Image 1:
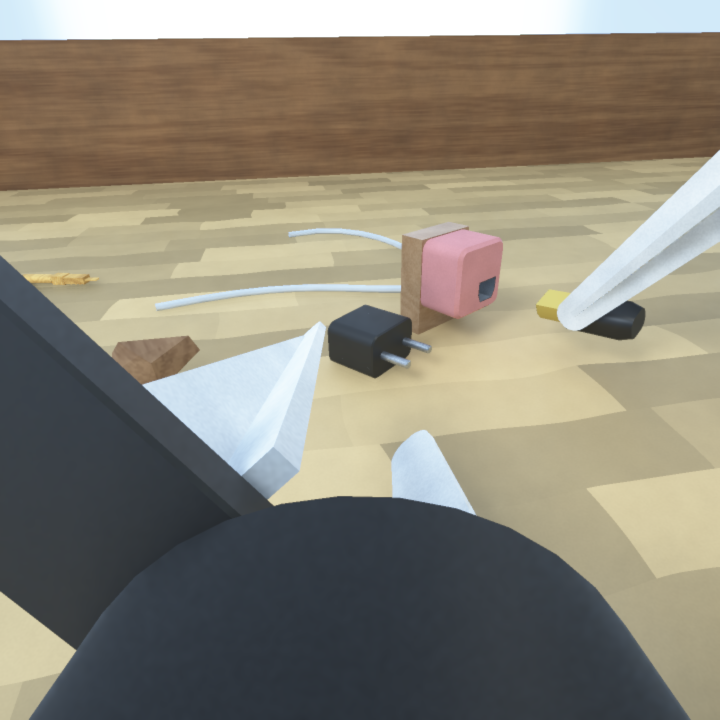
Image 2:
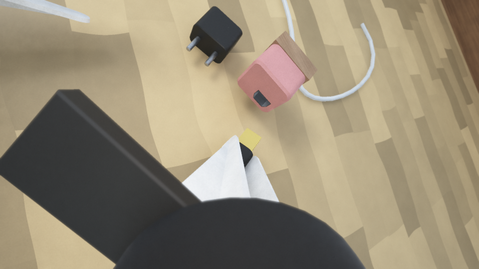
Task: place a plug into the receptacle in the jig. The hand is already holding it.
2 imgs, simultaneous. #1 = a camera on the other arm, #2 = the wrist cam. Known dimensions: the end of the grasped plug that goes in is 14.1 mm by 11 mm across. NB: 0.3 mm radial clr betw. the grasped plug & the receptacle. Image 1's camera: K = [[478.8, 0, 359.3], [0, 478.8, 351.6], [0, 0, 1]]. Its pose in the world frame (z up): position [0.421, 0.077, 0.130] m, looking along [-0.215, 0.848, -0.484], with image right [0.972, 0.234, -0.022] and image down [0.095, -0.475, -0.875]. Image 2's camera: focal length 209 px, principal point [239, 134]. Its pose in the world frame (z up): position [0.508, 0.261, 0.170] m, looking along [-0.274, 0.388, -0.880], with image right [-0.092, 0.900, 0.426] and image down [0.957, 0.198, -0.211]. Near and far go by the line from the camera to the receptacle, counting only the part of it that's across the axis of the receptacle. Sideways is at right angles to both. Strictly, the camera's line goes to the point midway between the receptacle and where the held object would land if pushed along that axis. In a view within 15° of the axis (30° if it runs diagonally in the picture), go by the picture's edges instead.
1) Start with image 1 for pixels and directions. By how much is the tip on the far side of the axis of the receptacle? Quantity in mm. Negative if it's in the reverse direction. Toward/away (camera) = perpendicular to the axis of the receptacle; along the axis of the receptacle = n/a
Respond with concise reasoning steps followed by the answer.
Image 1: tip at [543, 304], receptacle at [486, 289]
Image 2: tip at [252, 135], receptacle at [260, 99]
Let g be the gap along the axis, d the offset away from image 1's camera, and s the offset downward in image 1
s ≈ -1.5 mm
In image 1 it looks 31.6 mm out along the axis: 0.86 g + 0.51 d = 31.6
In image 2 it looks 15.3 mm across the axis (right is positive): 0.84 d - 0.54 s = 15.3
Solving: g = 26.5 mm, d = 17.2 mm
=> +17.2
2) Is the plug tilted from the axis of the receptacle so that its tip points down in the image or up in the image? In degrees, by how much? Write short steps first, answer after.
Tip at [543, 304]
30 mm back along its center line: [598, 315]
If it were straight, that would be at [596, 321]
The difference has a component of 5.9 px up in the image
At about 2.01 px/mm, that's 5.9 / 2.01 = 2.9 mm
Its rear end leans asin(2.9 / 30) = 6° that way, so its tip points down in the image
=> Down, 6°
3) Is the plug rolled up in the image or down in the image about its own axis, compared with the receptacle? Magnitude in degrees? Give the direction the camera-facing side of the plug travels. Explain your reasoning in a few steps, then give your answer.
Across its tip, its midline runs from [542, 296] to [544, 312]
Matched to the receptacle, that would run from [544, 295] to [542, 313]
So it's rolled about 21° down in the image
=> Down, 21°
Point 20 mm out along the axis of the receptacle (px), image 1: [517, 299]
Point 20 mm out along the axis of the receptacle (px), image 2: [247, 114]
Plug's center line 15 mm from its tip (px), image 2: [243, 148]
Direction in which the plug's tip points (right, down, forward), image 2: [0.54, -0.65, 0.54]
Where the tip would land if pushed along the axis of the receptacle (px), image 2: [269, 115]
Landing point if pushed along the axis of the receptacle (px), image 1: [502, 291]
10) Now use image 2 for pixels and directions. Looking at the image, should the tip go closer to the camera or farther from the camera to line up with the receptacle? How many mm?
Closer, 8.8 mm
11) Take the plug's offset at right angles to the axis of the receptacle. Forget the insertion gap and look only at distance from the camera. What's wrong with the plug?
Too far from the camera.
